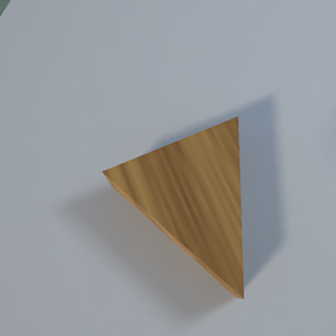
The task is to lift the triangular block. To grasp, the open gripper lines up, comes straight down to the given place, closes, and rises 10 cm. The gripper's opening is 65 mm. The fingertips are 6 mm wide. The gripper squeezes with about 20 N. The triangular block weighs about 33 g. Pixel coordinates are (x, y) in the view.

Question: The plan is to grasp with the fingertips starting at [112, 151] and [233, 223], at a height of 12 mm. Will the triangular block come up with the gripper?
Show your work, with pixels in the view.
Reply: Way in: a finger hits the triangular block at [233, 226].
Answer: No.
